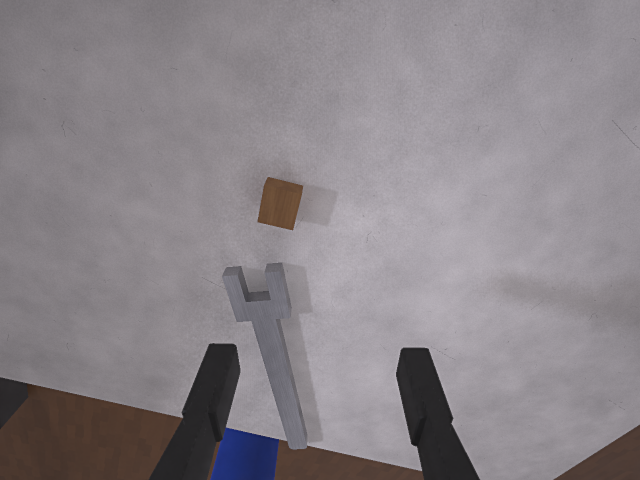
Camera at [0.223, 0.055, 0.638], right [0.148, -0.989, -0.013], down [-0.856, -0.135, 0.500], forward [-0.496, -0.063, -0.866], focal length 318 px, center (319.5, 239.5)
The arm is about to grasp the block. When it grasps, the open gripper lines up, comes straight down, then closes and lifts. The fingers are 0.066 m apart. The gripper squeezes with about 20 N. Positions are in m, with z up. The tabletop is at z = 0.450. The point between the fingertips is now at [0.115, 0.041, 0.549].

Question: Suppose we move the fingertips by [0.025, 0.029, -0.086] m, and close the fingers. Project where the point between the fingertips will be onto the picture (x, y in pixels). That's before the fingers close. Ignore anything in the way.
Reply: [279, 209]

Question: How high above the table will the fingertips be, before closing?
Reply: 0.013 m

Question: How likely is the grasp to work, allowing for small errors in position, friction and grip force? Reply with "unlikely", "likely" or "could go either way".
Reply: could go either way
